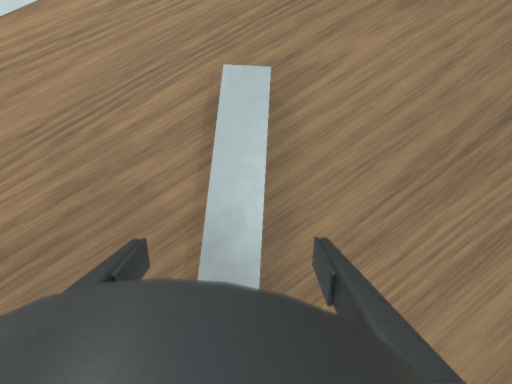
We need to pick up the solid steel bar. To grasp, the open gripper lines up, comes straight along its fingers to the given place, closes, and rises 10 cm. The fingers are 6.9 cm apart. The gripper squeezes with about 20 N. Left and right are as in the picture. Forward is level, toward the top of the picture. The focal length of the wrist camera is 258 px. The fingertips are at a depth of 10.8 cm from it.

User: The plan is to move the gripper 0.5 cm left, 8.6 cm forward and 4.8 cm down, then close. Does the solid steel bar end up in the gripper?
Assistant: No

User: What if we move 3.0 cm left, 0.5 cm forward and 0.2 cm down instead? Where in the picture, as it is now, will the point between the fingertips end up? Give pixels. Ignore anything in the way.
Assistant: (163, 240)

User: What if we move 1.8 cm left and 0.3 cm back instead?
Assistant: (187, 259)
